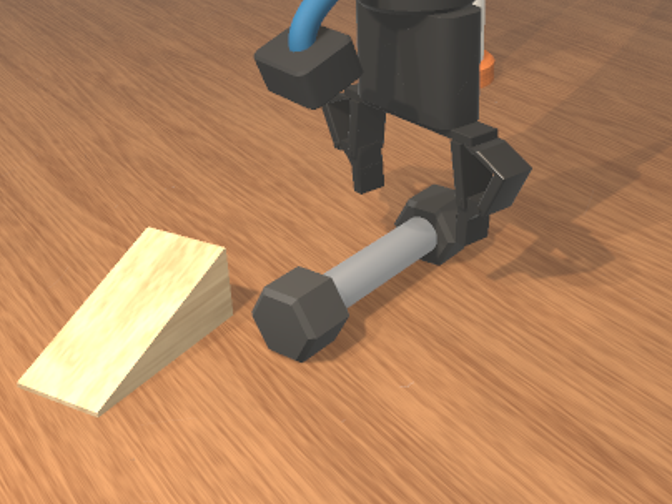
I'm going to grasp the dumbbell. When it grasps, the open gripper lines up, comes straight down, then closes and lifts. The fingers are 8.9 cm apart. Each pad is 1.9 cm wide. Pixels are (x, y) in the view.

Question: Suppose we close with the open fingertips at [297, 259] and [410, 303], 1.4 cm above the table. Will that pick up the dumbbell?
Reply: Yes.
